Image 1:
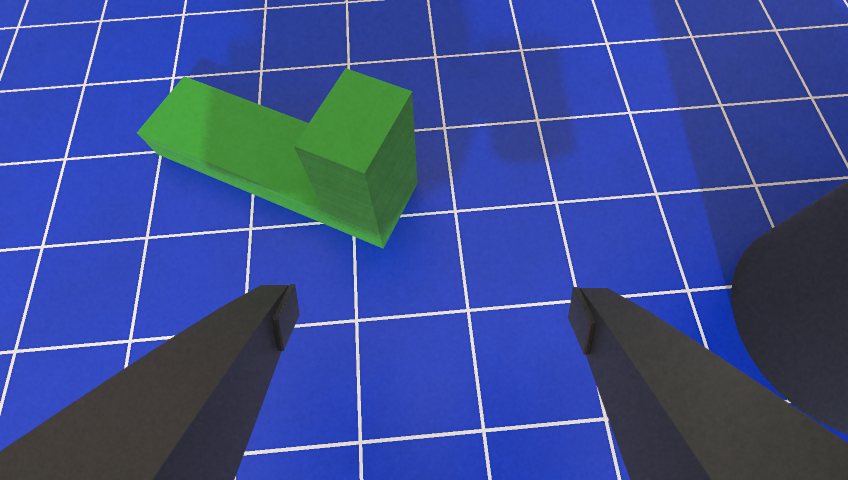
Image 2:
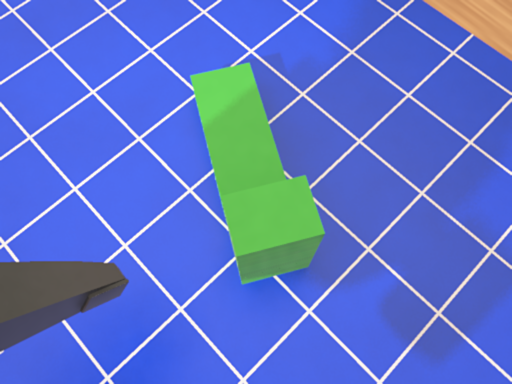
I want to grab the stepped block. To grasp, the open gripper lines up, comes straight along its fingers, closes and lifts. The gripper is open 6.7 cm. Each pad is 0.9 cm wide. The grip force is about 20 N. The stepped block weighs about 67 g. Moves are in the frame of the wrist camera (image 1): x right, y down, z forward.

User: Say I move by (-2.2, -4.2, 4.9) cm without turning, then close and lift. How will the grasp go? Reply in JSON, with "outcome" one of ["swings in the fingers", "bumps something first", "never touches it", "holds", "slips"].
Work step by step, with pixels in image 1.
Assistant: Open fingertips: (273, 162) and (463, 162)
Their height above the table: 2.3 cm
Way in: clear.
The fingers overlap it by 3.4 cm from their tips.
Width at the pads: 3.0 cm
Once gripped, the pads press on it head-on.
Weight: about 67 g
Center of mass: (306, 157)
The pads can hold that.
Answer: {"outcome": "holds"}
